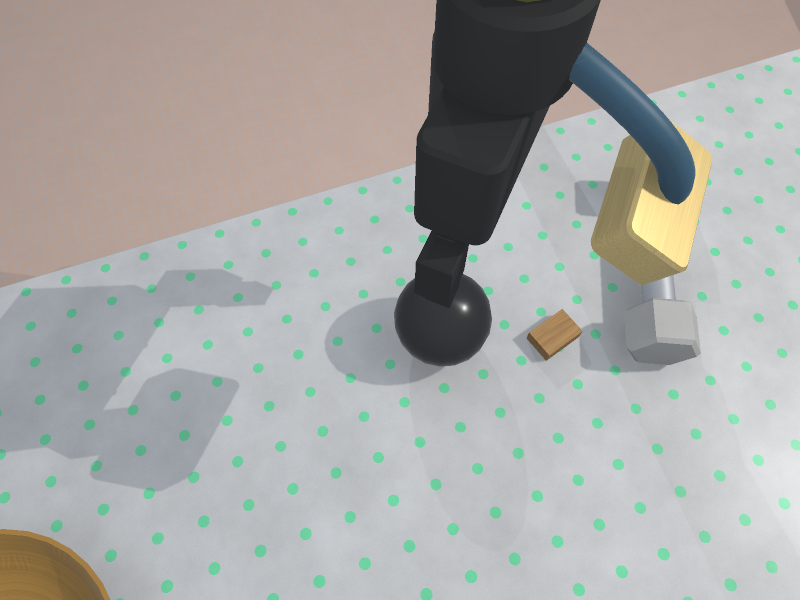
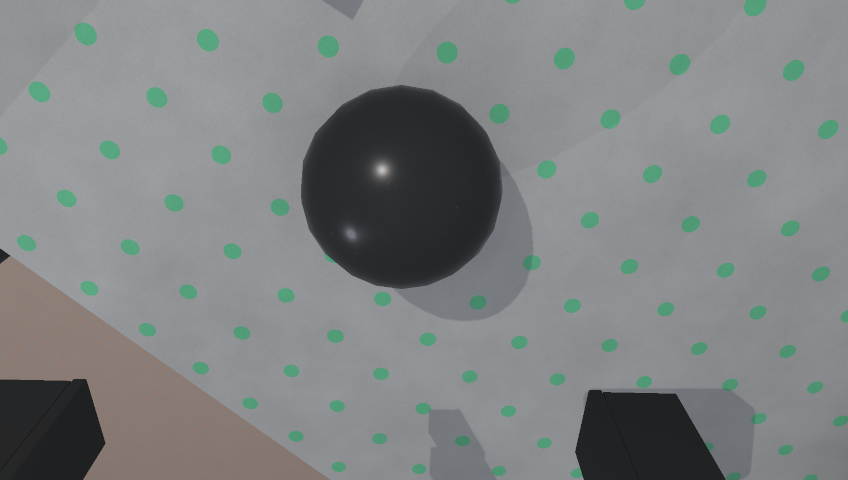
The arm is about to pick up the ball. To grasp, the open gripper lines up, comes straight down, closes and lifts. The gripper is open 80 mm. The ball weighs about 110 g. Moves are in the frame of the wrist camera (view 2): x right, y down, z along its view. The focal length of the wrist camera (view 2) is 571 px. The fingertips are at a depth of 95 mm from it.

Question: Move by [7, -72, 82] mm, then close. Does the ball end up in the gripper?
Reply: No
